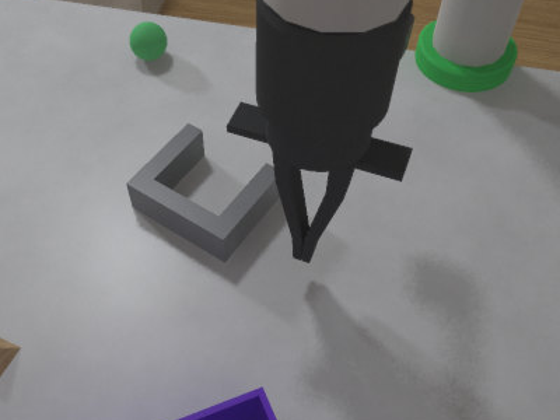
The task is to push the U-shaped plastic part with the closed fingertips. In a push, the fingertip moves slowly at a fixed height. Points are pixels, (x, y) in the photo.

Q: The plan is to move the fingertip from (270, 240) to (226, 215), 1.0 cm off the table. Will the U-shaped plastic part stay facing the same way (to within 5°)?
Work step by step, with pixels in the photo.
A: In the photo, it goes mostly left.
The center of mass is at (198, 197). Projected to the push's height, it's at (199, 201).
The push's line passes through the center of mass.
Pushing left, through the center of mass, slides it with almost no turn.
Answer: Yes.
